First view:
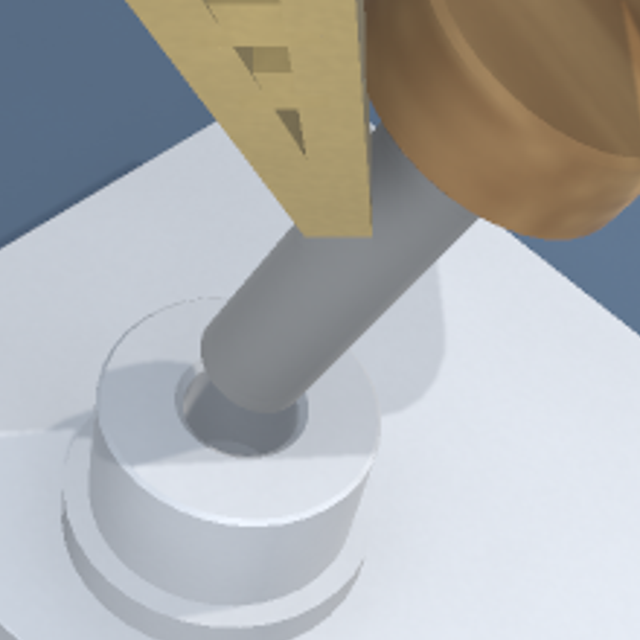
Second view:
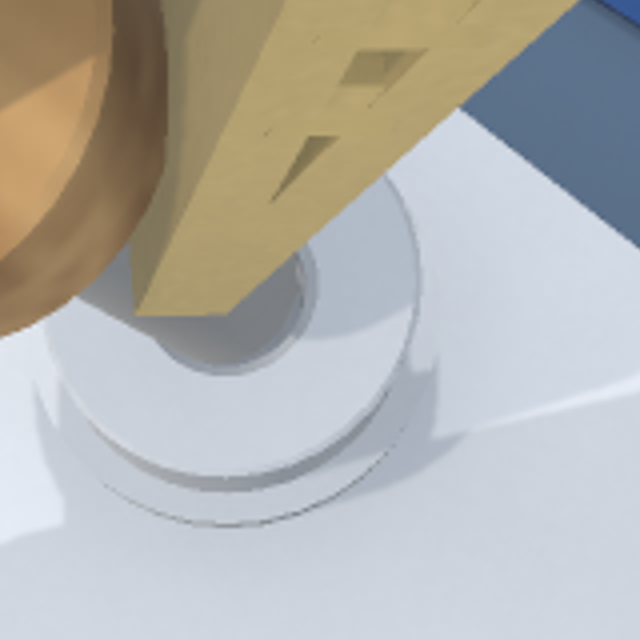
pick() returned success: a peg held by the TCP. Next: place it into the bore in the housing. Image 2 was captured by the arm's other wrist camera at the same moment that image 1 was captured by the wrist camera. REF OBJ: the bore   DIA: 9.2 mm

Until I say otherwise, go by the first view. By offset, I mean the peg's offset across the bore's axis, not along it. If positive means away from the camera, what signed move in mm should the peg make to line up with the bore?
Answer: -1 mm
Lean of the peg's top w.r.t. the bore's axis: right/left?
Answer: Right
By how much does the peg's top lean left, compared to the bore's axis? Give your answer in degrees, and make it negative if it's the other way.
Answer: -19
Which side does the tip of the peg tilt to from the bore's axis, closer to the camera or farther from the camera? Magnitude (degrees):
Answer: Farther, 2°
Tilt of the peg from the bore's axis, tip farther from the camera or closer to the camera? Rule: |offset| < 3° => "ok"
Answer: ok
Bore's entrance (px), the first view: (242, 403)
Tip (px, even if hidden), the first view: (249, 366)
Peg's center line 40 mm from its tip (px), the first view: (554, 35)
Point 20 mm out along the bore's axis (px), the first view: (280, 227)
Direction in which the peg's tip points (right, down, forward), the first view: [-0.54, 0.41, 0.74]
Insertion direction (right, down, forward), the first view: [-0.23, 0.54, 0.81]
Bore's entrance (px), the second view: (227, 287)
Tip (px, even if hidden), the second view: (227, 290)
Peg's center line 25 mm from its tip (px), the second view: (48, 175)
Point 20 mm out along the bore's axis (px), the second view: (222, 219)
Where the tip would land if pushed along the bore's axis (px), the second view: (228, 301)
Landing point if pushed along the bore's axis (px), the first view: (242, 395)
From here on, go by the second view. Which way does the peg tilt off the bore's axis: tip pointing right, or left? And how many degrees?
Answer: Right, 19°
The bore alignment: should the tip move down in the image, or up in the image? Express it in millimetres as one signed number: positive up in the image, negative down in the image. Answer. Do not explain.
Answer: 1
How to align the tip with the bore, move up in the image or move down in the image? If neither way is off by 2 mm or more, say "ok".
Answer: ok
